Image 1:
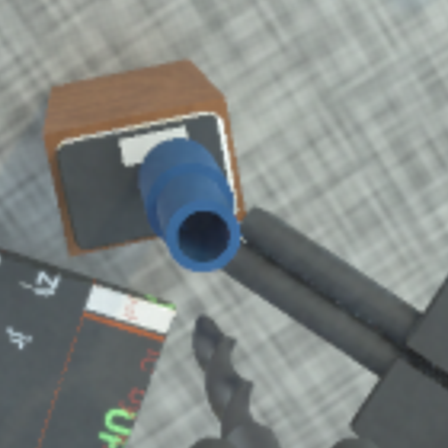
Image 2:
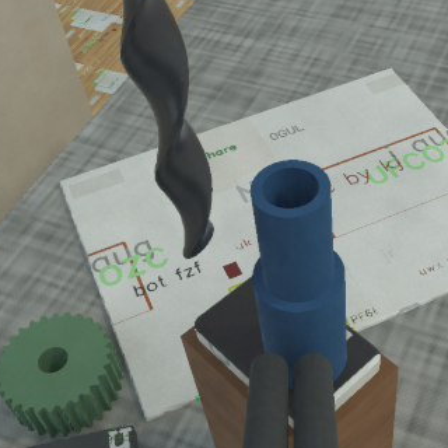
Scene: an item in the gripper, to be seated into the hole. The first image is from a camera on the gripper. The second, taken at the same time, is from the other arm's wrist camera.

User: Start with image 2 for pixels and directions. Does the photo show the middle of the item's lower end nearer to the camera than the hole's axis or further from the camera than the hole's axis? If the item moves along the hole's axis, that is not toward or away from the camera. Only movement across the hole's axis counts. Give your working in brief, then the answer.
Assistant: Image 2: leading end at [198, 240], hole at [290, 187]
Image 1: leading end at [210, 332], hole at [203, 236]
Let g be the gap along the axis, d the offset away from image 2's camera, and s the offset to the right in image 2
s ≈ -15.3 mm
In image 2 it looks -6.6 mm out along the axis: 0.71 g + 0.7 d + 0.06 s = -6.6
In image 1 it looks 15.8 mm out along the axis: 0.28 g - 0.69 d - 0.66 s = 15.8
Solving: g = 0.1 mm, d = -8.2 mm
Answer: nearer
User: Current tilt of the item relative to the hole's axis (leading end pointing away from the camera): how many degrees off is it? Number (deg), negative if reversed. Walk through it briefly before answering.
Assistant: If it were straight, the item would be seen about 42° from end-on
It's seen about 42° from end-on
Its back end leans 42 - 42 = 0°
Answer: 0
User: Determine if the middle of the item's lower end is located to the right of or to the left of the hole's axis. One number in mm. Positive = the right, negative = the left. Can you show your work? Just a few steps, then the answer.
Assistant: Leading end at [198, 240], hole at [290, 187]
Gap along the axis ≈ 0.2 mm
Pushed straight in, it lands at [198, 241]
Its miss has a component of 99.1 px to the left
Scale that way ≈ 6.47 px/mm
Offset = 99.1 / 6.47 = 15.3 mm
Answer: -15.3
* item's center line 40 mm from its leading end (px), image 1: [243, 426]
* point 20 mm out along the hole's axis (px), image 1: [217, 269]
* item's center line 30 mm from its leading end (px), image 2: [159, 78]
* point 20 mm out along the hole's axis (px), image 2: [280, 85]
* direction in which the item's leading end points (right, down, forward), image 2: [0.06, 0.64, 0.76]
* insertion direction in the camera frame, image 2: [0.06, 0.64, 0.76]
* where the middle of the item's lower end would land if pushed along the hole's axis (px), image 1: [210, 331]
